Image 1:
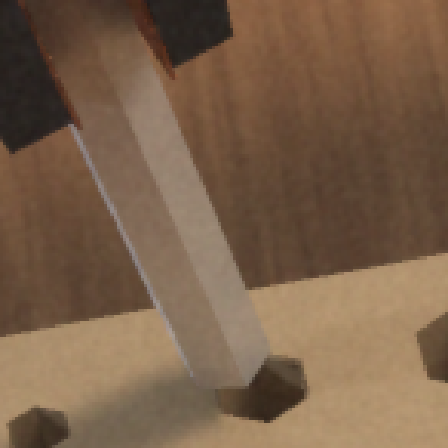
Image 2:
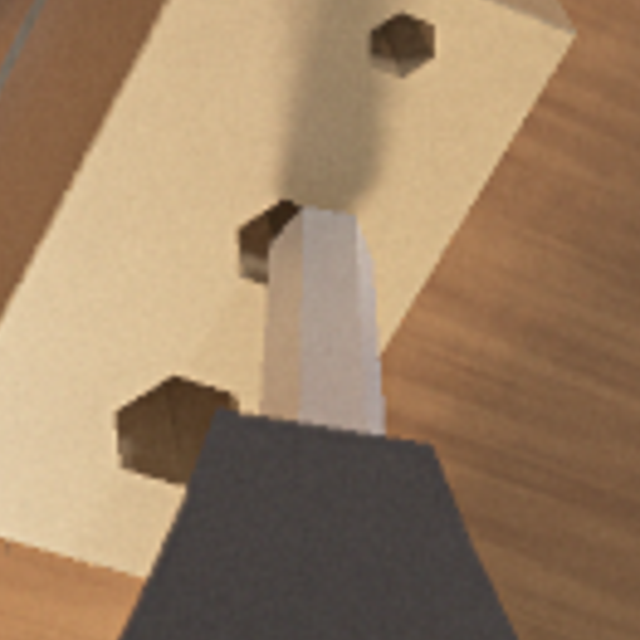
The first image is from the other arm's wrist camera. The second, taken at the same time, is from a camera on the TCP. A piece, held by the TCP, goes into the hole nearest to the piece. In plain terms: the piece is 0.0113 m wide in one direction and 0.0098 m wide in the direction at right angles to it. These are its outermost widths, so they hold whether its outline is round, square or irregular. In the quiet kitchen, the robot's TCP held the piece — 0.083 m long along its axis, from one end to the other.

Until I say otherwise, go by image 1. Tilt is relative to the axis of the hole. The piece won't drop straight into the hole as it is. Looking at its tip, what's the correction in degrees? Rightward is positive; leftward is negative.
-6°
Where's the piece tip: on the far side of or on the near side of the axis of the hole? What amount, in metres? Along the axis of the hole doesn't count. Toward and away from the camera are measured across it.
0.002 m to the far side
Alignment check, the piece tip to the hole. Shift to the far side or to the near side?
near side
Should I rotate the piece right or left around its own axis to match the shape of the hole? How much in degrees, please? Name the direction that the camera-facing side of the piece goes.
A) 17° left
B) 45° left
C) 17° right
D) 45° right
A
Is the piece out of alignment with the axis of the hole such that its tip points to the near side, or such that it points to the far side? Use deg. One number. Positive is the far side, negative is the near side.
15
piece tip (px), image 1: [226, 353]
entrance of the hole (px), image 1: [261, 386]
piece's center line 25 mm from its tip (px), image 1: [179, 248]
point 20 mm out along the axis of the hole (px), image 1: [238, 268]
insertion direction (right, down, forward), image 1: [0.00, 0.66, 0.75]
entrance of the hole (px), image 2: [285, 246]
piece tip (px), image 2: [321, 251]
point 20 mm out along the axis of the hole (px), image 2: [316, 353]
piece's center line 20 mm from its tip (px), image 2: [321, 324]
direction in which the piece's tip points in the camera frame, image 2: [0.02, -0.25, 0.97]
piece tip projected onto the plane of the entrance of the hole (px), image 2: [313, 227]
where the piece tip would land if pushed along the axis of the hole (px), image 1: [231, 381]
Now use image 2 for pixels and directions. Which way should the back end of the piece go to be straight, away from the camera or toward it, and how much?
Away from the camera, 15 degrees.
